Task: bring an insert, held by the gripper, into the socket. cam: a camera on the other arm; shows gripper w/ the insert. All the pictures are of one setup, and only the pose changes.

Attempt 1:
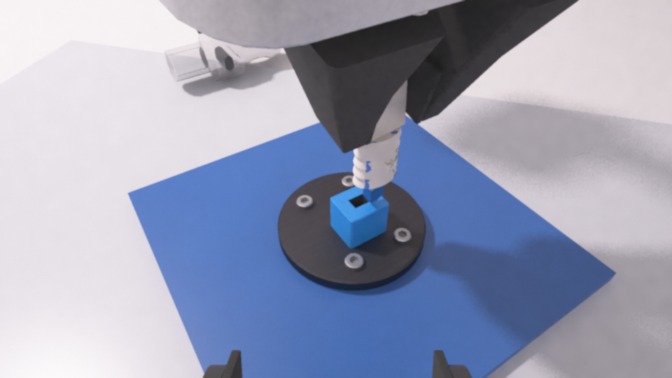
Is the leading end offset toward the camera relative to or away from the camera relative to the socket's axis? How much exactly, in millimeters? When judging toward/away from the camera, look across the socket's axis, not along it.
toward, 0.7 mm
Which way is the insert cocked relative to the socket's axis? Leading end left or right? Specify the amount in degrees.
0.0 deg
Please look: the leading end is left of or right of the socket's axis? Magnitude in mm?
right, 4.3 mm
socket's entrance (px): (359, 200)
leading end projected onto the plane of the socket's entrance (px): (372, 203)
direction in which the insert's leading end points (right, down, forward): [0.00, 0.73, 0.69]
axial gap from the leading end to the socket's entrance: 1.5 mm

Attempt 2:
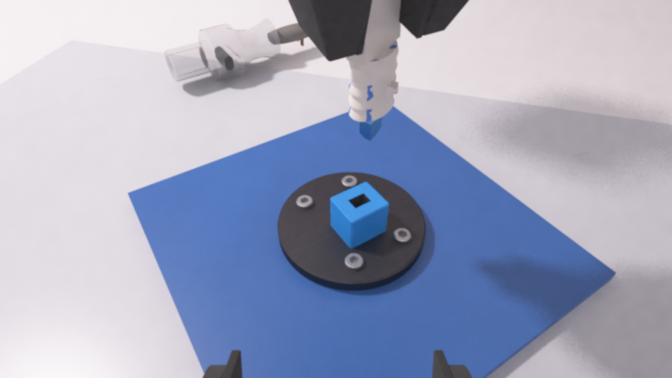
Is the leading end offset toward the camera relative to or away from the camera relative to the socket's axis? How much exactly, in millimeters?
toward, 0.7 mm
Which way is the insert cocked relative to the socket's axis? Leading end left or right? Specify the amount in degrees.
right, 1.1 deg
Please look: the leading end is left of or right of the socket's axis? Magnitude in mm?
right, 2.0 mm
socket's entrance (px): (359, 200)
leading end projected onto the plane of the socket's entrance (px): (365, 202)
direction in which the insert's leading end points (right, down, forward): [0.02, 0.68, 0.73]
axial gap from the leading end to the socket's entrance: 27.4 mm

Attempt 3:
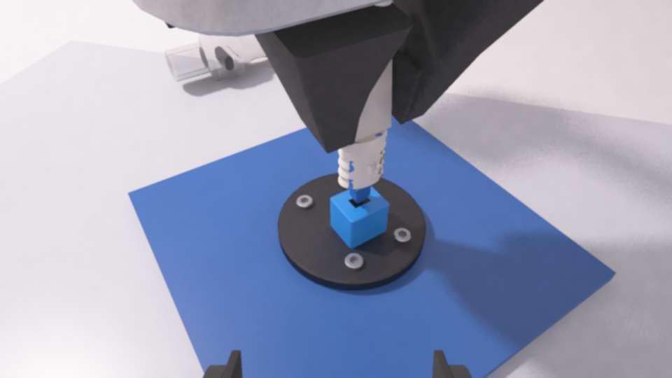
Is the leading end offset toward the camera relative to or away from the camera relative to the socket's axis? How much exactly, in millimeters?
0.0 mm
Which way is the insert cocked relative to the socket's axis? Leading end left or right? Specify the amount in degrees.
0.0 deg
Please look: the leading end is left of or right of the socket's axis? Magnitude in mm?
0.0 mm
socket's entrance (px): (359, 200)
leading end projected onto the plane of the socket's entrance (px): (359, 200)
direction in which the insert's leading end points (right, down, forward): [0.00, 0.73, 0.69]
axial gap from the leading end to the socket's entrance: 0.2 mm

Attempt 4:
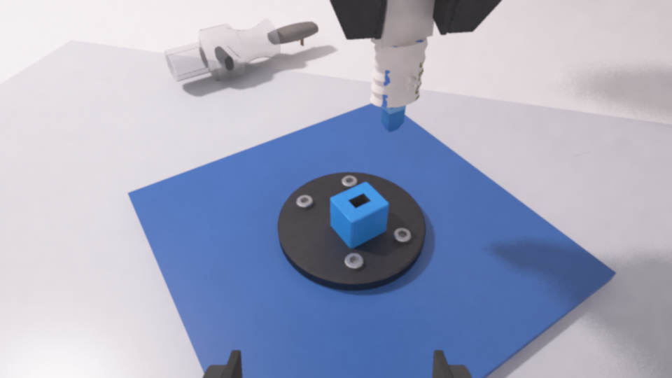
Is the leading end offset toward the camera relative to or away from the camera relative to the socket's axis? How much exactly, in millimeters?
away, 6.4 mm
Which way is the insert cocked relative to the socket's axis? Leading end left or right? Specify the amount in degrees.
left, 0.4 deg
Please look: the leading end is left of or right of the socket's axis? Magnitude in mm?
right, 8.3 mm
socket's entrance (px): (359, 200)
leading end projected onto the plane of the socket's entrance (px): (384, 189)
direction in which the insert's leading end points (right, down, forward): [-0.02, 0.75, 0.66]
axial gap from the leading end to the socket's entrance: 25.5 mm

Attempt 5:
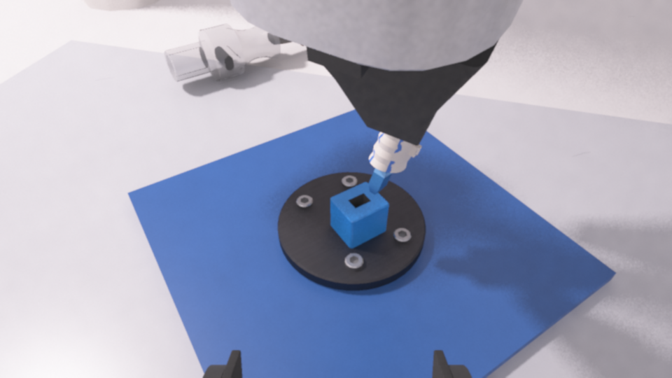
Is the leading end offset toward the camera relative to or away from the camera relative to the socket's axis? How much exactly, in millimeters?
toward, 5.2 mm
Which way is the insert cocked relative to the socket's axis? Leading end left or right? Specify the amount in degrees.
left, 17.2 deg
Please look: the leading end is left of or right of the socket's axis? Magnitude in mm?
right, 4.5 mm
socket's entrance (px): (359, 200)
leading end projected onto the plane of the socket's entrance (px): (372, 212)
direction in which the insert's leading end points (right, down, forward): [-0.32, 0.81, 0.50]
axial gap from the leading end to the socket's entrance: 9.7 mm

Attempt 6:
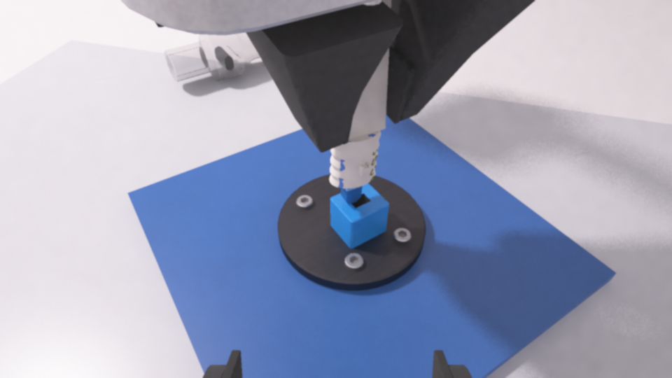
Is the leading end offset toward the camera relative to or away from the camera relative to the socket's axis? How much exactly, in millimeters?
toward, 0.8 mm
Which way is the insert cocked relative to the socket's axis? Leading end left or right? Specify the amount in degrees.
left, 2.3 deg
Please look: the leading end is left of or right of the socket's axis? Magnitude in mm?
left, 3.1 mm
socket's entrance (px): (359, 200)
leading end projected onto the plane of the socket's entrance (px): (350, 201)
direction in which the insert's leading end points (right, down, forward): [-0.04, 0.74, 0.67]
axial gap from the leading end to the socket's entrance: 0.2 mm

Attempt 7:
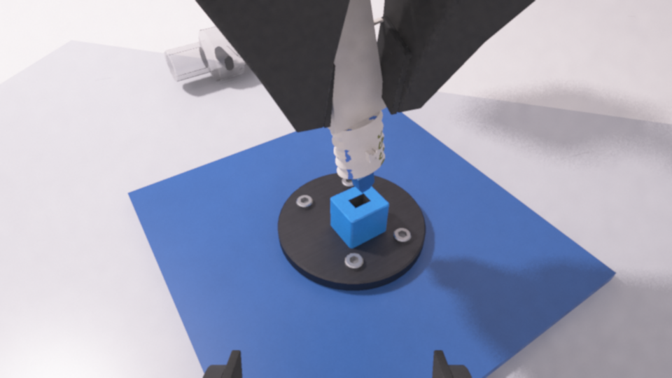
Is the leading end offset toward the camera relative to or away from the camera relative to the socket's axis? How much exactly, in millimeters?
toward, 4.5 mm
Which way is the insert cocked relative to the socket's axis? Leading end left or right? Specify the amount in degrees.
right, 6.8 deg
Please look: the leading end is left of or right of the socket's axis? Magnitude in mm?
right, 1.2 mm
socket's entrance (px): (359, 200)
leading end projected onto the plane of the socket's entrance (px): (362, 210)
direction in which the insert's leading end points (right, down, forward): [0.12, 0.69, 0.72]
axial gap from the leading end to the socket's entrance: 9.8 mm
